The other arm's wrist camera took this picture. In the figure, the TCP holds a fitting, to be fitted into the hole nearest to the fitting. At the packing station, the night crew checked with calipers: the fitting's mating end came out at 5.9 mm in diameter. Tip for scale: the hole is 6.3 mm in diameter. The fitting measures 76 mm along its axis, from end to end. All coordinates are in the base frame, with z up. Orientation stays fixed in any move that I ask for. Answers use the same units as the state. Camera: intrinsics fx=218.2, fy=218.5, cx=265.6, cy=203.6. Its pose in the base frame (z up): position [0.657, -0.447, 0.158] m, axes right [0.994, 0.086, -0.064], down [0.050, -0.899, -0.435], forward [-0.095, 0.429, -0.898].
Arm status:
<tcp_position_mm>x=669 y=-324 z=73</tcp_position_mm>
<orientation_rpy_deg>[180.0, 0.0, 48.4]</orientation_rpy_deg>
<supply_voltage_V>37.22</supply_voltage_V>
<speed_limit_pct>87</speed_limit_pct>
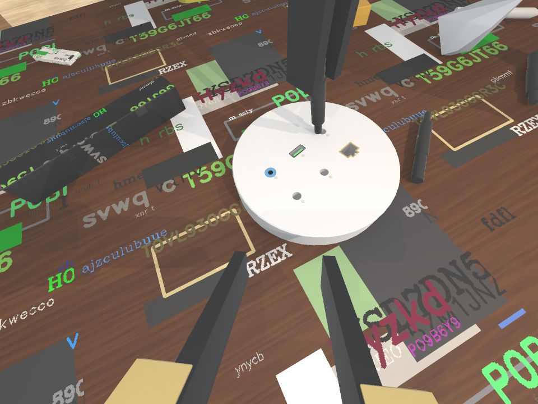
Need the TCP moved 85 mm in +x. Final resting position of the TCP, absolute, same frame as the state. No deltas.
x=754 y=-324 z=73

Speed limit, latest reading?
87%
